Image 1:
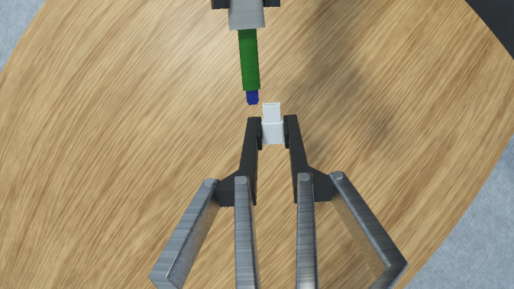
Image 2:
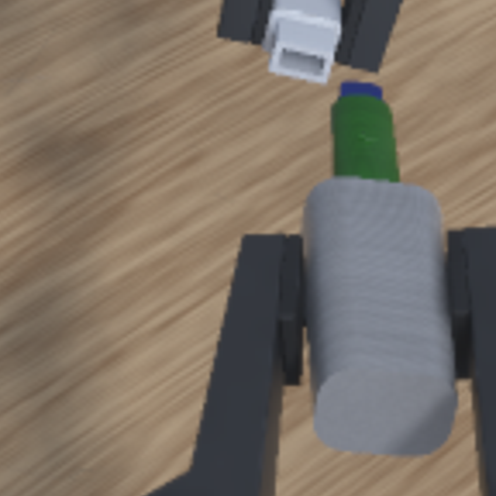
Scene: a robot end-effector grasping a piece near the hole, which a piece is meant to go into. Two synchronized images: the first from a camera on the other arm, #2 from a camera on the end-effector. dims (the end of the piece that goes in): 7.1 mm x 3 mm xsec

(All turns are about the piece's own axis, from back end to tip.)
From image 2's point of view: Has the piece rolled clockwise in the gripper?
Yes
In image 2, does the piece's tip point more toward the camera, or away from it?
Away
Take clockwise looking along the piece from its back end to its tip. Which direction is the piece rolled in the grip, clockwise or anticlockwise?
Clockwise
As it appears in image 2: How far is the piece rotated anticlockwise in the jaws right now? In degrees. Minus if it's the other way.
-11
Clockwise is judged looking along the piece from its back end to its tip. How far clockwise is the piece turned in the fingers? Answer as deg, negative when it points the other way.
11
